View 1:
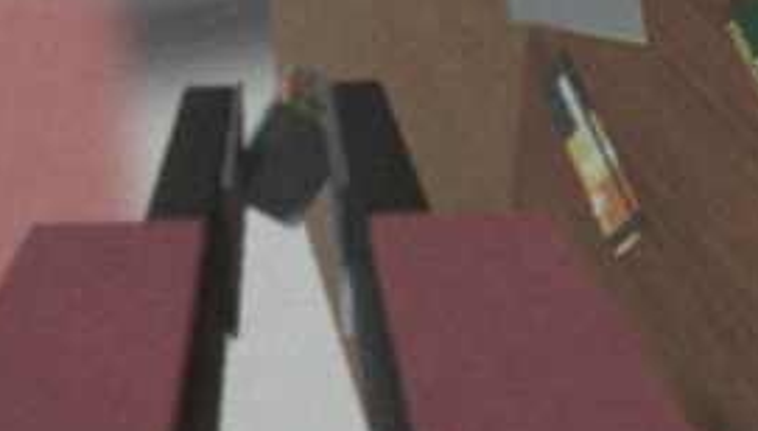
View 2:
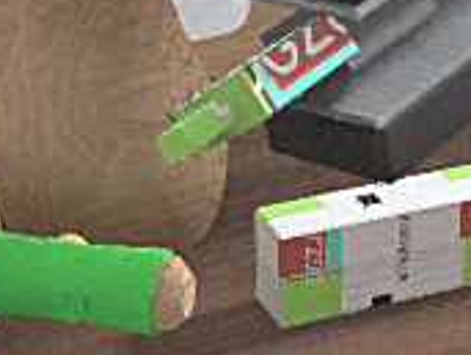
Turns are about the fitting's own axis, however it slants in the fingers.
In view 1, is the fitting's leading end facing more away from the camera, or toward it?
away
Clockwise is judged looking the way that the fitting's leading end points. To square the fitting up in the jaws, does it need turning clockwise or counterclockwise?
counterclockwise
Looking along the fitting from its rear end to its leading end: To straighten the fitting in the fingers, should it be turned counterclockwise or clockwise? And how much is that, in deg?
counterclockwise, 32°
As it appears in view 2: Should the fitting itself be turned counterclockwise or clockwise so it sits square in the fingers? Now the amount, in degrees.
clockwise, 32°
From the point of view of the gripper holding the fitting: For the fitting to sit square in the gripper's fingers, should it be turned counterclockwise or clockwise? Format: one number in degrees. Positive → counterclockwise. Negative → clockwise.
32
